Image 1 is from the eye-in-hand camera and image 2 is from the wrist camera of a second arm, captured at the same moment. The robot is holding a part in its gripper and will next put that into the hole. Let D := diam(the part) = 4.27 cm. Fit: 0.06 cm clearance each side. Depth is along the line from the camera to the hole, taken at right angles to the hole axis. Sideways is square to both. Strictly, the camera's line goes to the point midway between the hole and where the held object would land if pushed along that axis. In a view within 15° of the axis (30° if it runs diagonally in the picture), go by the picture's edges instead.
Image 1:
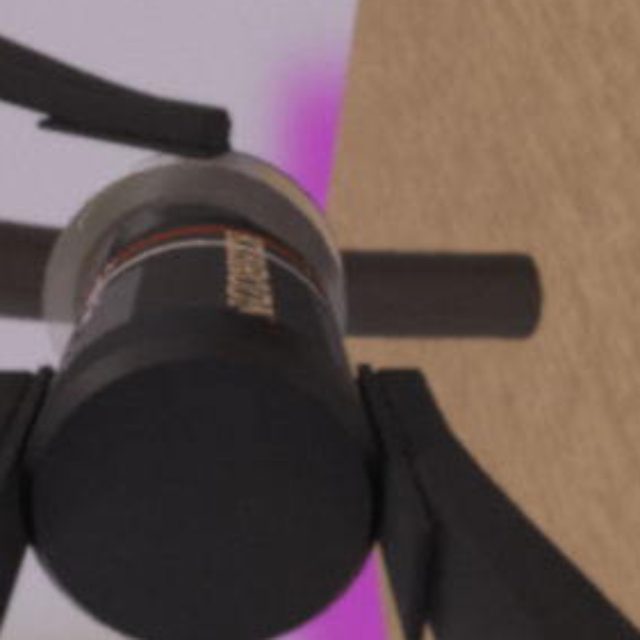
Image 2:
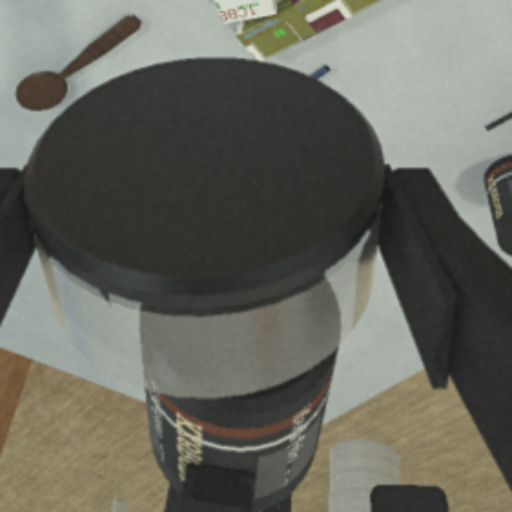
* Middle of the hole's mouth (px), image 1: [191, 313]
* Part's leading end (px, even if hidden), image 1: [207, 332]
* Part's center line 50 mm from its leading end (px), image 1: [201, 506]
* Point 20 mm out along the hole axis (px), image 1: [176, 349]
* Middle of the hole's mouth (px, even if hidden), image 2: [211, 249]
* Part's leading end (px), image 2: [240, 307]
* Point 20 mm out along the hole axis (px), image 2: [216, 319]
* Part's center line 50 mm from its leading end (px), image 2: [233, 421]
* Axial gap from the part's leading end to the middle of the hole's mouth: 23 mm
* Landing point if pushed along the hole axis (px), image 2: [237, 228]
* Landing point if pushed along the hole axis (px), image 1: [221, 293]

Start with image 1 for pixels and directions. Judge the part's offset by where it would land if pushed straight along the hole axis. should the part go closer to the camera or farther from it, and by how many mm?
farther from the camera, 6 mm

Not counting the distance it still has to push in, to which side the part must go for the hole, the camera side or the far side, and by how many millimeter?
To the far side, 6 mm.

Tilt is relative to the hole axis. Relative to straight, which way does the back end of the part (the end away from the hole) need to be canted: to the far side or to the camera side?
Camera side

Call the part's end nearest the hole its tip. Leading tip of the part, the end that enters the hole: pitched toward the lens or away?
Toward the lens

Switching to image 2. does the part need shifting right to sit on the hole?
no

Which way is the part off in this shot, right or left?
It's off to the right.
